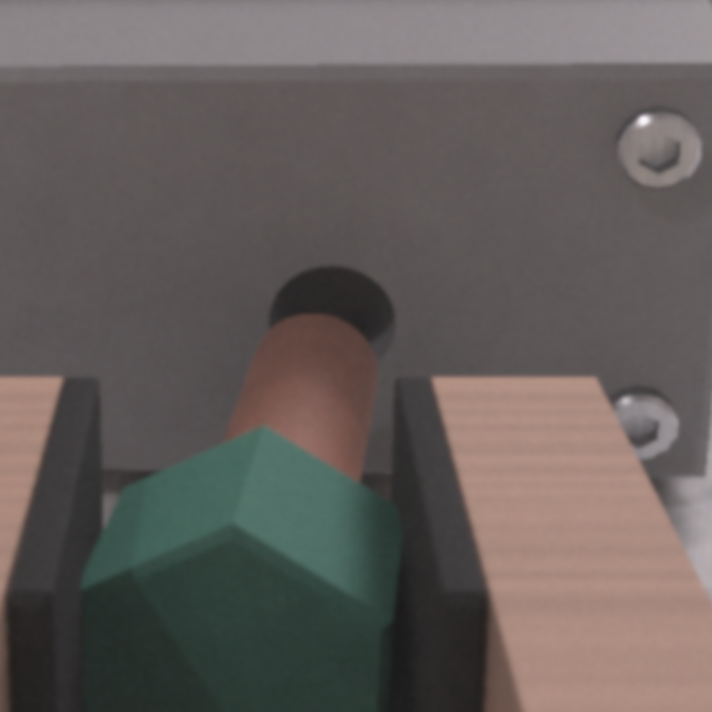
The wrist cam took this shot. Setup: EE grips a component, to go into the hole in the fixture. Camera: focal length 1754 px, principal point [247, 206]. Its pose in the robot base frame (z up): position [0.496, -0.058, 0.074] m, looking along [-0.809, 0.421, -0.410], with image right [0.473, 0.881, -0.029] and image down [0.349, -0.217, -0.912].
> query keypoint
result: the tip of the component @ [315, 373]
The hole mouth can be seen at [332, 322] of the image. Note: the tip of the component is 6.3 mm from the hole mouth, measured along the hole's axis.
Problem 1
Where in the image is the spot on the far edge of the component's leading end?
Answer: [311, 430]
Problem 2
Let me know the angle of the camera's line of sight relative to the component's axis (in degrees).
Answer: 23
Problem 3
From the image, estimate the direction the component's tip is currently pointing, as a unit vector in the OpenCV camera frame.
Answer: [0.14, -0.30, 0.94]
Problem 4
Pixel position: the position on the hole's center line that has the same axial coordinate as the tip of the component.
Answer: [329, 366]
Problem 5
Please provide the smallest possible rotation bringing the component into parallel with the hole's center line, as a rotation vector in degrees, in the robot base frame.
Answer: [4, 6, 4]
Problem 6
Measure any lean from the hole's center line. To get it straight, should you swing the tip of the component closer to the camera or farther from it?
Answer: closer
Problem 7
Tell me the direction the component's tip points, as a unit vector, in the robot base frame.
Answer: [-0.80, 0.59, -0.12]
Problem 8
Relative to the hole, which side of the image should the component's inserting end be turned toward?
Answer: Left
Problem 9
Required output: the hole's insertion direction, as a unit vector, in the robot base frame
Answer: [-0.85, 0.53, 0.00]
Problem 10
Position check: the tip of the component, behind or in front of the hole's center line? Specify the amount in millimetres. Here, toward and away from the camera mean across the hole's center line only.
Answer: 0.6 mm behind
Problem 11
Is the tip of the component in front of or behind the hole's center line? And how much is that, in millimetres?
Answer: 0.6 mm behind
